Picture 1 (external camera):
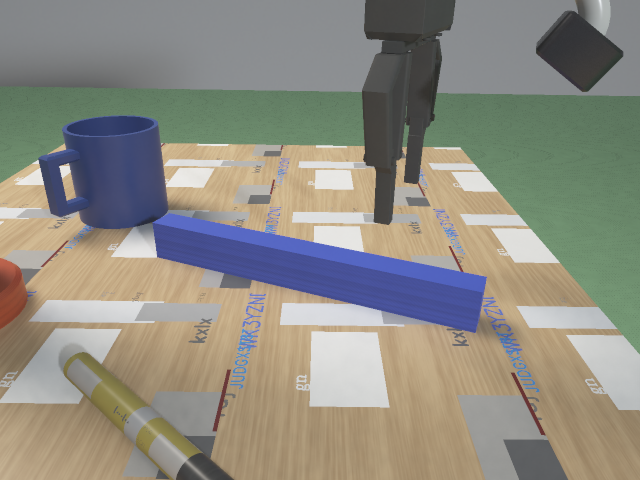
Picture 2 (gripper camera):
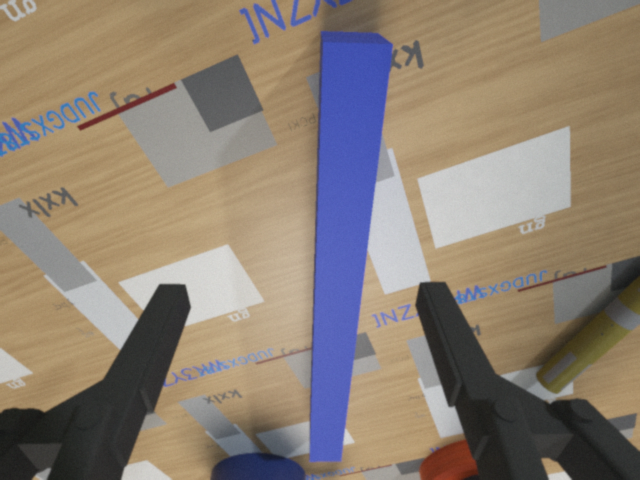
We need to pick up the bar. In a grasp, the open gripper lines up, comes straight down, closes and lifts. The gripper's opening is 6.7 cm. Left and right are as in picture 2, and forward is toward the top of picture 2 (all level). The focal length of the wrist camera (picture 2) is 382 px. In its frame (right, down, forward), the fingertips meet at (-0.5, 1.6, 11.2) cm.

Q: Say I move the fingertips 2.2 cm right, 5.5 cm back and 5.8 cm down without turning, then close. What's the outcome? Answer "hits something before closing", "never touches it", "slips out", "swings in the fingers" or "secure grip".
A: secure grip

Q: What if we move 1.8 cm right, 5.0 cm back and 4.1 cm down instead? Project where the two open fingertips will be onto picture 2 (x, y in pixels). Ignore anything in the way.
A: (273, 315) and (419, 314)

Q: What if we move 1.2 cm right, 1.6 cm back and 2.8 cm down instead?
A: (248, 275) and (425, 274)

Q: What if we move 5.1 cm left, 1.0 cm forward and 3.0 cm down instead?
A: (52, 216) and (251, 215)

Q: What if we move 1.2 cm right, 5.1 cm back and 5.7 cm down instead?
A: (263, 294) and (399, 292)

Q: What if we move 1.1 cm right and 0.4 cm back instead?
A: (227, 304) and (450, 302)
